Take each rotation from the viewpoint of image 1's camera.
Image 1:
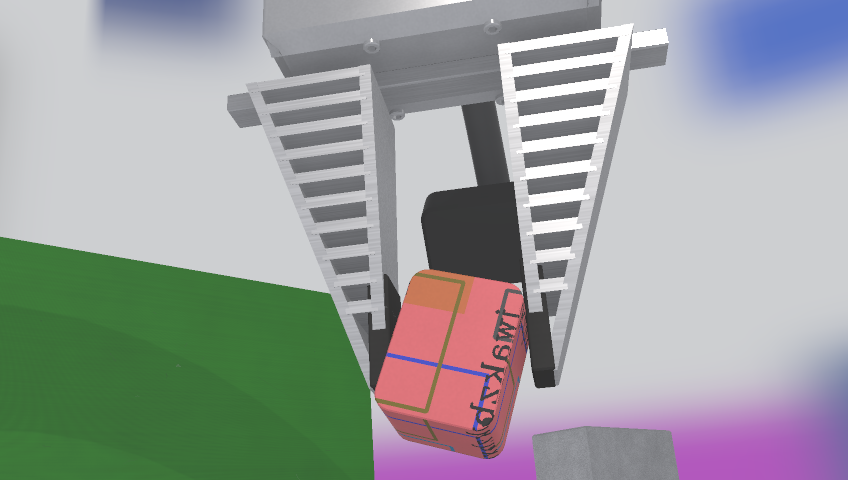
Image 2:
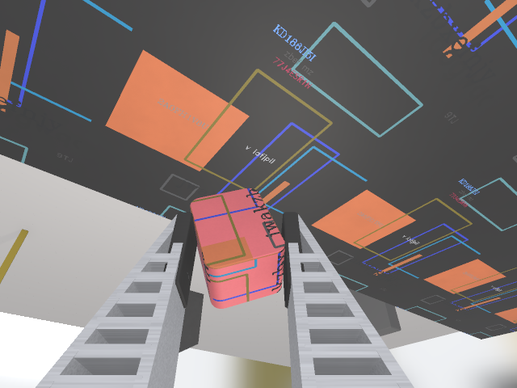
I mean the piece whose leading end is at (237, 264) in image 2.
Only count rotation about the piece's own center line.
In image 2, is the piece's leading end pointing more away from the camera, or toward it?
Away

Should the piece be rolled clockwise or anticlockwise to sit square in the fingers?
Anticlockwise

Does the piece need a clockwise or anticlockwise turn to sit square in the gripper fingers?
Anticlockwise
